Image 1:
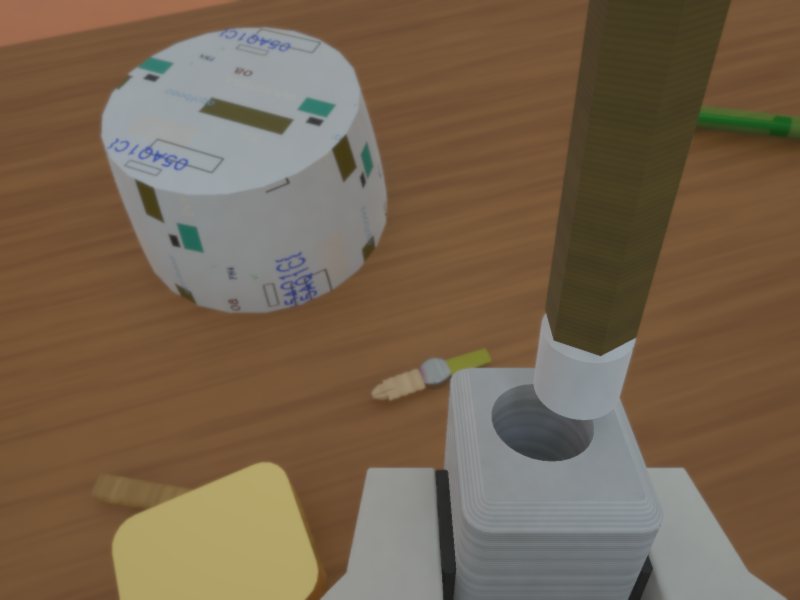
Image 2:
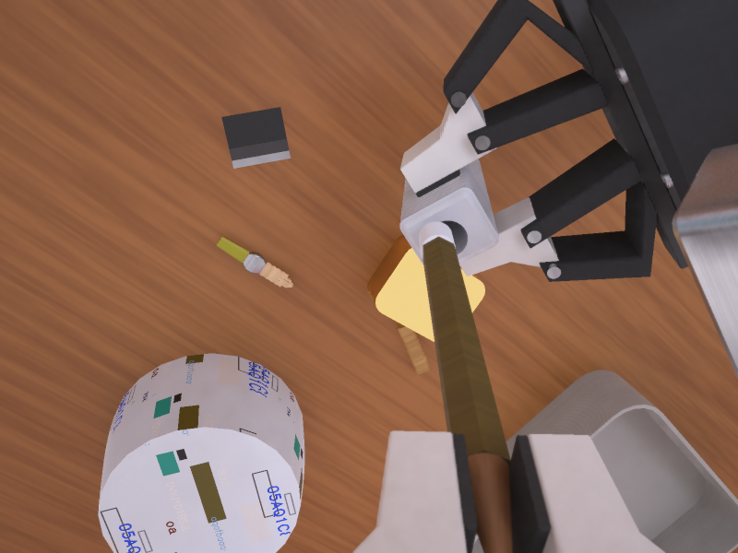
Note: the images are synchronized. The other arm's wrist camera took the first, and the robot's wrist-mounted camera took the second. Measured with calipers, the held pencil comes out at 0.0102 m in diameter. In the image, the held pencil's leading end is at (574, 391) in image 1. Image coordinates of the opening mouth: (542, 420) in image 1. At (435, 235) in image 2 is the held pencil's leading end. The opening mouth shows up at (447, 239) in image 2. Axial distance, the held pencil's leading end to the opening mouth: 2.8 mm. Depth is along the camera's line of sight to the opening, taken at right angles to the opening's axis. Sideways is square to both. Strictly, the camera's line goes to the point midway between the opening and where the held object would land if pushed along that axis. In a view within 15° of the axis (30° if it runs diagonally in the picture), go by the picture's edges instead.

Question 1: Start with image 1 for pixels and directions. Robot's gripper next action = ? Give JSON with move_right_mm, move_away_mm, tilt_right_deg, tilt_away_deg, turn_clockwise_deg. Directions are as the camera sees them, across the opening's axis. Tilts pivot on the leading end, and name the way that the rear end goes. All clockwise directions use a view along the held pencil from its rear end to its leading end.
{"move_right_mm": -3.0, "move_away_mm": -3.4, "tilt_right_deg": 1, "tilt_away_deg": 4, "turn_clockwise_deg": 0}
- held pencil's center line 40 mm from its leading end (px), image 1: (642, 66)
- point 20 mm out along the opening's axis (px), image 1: (569, 289)
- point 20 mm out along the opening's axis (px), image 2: (449, 268)
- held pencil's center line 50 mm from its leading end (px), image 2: (453, 326)
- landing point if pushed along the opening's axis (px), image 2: (435, 232)
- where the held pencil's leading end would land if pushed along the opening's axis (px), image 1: (571, 407)
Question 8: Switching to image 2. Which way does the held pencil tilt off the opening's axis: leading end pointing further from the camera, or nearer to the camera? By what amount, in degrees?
nearer, 1.0°
